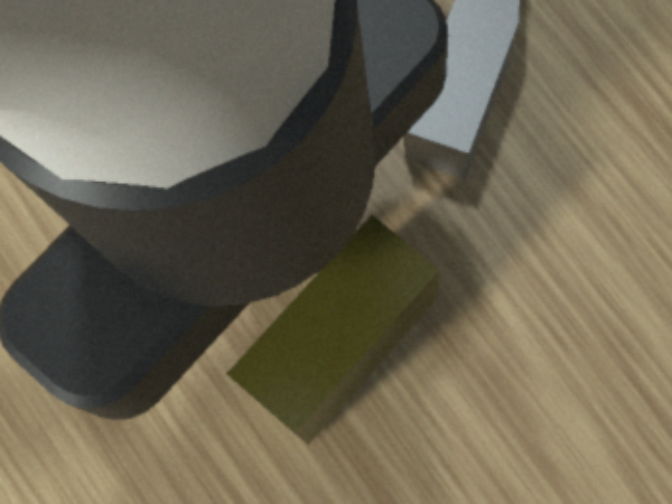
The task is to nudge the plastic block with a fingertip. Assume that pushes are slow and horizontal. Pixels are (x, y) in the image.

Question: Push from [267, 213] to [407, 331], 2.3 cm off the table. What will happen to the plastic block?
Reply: It slides, and turns clockwise by about 55° (seen from above).
